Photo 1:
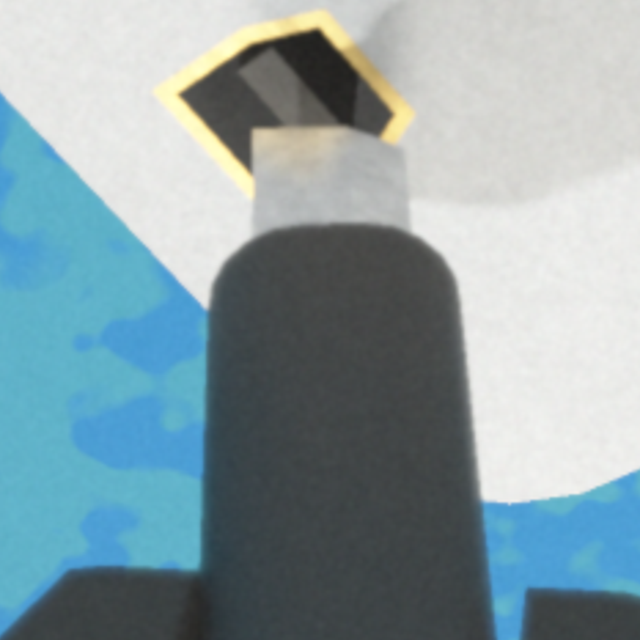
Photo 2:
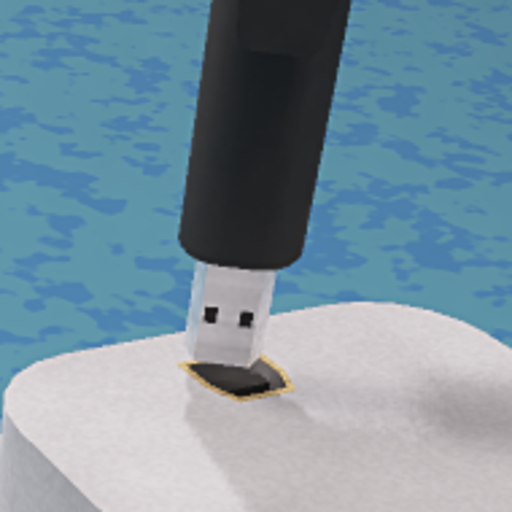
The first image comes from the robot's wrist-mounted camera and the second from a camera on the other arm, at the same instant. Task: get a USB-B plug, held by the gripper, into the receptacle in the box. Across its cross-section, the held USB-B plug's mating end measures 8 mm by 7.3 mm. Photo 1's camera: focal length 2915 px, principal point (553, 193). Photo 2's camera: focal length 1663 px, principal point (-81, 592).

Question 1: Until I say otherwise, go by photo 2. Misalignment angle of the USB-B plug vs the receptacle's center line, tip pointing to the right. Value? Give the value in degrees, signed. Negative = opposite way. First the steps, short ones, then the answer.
Tip at (222, 347)
20 mm back along its center line: (252, 168)
If it were straight, that would be at (255, 162)
The difference has a component of 1.9 px to the left
At about 10.49 px/mm, that's 1.9 / 10.49 = 0.2 mm
Its back end leans asin(0.2 / 20) = 1° that way, so its tip points to the right
Answer: 1

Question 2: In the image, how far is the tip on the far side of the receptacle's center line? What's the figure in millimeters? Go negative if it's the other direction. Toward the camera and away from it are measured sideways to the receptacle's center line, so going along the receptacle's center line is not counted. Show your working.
Photo 2: tip at (222, 347), receptacle at (241, 375)
Photo 1: tip at (330, 196), receptacle at (294, 113)
Let g be the gap along the axis, d the offset away from photo 2's camera, and s the offset to the right in photo 2
s ≈ -2.4 mm
In photo 2 it looks 2.5 mm out along the axis: 0.89 g + 0.45 d = 2.5
In photo 1 it looks 2.3 mm across the axis (right is positive): -0.99 d - 0.11 s = 2.3
Solving: g = 3.8 mm, d = -2.1 mm
Answer: -2.1

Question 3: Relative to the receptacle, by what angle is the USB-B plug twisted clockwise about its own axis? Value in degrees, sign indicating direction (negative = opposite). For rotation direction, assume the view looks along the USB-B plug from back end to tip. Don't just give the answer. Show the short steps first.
Across its tip, its midline runs from (184, 342) to (261, 353)
Matched to the receptacle, that would run from (190, 356) to (254, 340)
So it's rolled about 38° clockwise
Answer: 38

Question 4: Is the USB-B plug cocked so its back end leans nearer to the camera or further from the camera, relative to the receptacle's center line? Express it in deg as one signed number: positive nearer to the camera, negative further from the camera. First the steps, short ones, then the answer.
If it were straight, the USB-B plug would be seen about 64° from end-on
It's seen about 60° from end-on
Its back end leans 64 - 60 = 4° nearer to the camera, so its tip points further from the camera
Answer: 4
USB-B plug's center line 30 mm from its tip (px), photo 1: (344, 579)
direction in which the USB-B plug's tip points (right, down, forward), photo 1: [-0.08, -0.51, 0.86]
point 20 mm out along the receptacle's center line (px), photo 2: (274, 196)
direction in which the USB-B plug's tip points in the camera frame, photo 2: [-0.03, 0.77, 0.64]
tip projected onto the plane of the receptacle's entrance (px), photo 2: (216, 380)
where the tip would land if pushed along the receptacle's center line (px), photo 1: (334, 157)
